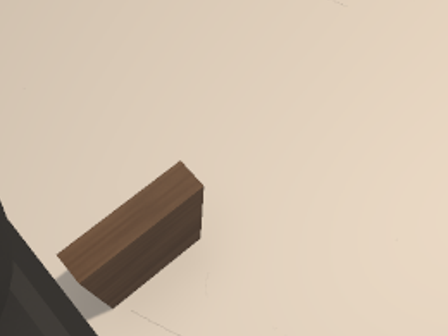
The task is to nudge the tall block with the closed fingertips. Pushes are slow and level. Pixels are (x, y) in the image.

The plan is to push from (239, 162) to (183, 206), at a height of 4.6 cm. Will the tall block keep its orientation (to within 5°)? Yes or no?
Yes
